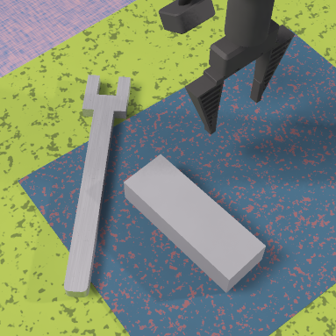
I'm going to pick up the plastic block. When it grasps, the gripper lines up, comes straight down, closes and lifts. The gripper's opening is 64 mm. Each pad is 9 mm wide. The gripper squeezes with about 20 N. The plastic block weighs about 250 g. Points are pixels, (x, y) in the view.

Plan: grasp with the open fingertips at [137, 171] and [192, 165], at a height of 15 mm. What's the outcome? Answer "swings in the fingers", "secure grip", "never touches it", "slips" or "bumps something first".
slips
